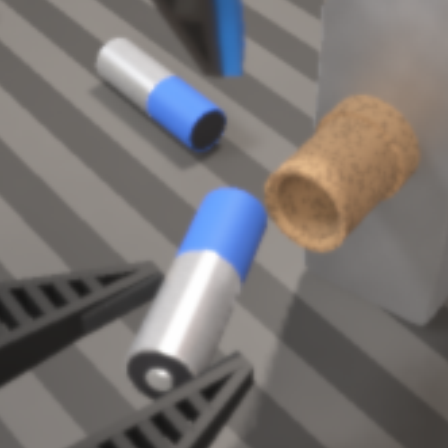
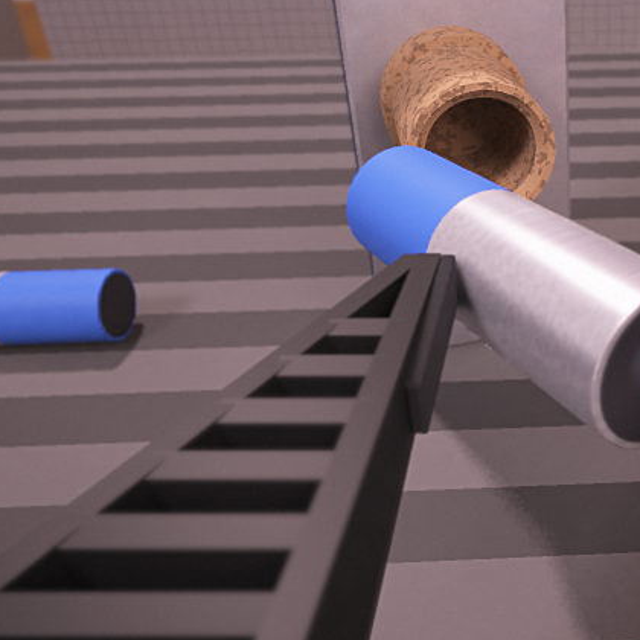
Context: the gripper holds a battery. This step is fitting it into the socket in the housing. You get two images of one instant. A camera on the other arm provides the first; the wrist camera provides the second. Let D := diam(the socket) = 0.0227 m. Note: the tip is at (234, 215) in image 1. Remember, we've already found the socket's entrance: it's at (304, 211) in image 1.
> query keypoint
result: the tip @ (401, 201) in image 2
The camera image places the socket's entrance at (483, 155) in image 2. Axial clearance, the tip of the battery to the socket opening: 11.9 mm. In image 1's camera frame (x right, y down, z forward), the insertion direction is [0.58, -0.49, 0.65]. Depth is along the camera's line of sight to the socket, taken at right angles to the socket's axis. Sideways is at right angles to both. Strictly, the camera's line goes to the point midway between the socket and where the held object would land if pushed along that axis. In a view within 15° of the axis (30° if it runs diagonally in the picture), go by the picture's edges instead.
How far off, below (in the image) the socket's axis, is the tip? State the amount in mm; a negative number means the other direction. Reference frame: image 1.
-13.7
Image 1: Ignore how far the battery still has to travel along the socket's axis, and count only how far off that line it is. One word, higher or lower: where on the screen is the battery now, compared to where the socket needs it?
higher
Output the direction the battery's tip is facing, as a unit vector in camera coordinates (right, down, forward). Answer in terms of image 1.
[0.27, -0.53, 0.80]
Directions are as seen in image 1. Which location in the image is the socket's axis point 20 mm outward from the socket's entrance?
(266, 248)
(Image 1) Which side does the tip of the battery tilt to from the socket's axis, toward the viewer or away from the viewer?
Away
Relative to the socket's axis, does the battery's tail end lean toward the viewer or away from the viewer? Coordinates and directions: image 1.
Toward
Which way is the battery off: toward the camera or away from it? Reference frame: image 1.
Away from the camera, 11.0 mm.
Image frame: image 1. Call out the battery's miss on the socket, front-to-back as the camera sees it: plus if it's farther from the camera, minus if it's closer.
+11.0 mm
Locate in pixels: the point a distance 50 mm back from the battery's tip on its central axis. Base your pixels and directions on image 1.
(184, 326)
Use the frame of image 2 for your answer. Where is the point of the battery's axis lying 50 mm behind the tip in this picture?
(563, 303)
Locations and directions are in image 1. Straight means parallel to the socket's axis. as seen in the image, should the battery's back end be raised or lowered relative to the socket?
it should be raised.
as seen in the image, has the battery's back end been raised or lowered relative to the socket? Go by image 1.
it's been lowered.
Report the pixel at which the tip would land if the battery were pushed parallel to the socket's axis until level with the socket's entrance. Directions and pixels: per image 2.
(395, 177)
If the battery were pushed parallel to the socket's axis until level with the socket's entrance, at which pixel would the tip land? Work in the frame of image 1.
(256, 194)
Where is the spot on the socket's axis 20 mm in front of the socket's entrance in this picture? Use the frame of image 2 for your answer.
(504, 194)
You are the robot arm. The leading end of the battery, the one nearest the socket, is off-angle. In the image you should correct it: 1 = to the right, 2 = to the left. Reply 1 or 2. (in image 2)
1
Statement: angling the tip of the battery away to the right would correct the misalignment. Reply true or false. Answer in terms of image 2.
true
